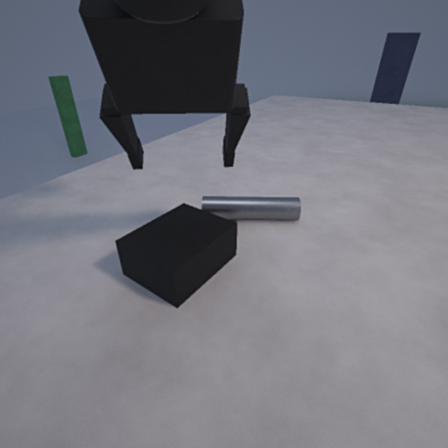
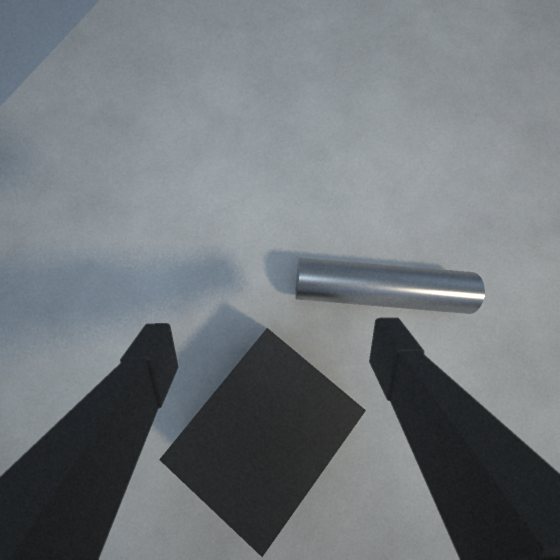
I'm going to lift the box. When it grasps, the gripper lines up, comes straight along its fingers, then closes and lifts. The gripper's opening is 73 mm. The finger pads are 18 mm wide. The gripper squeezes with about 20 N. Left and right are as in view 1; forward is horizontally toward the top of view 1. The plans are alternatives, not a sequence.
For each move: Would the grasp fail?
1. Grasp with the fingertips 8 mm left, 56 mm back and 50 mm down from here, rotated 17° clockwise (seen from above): Yes
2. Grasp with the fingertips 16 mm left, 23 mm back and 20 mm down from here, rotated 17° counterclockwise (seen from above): Yes
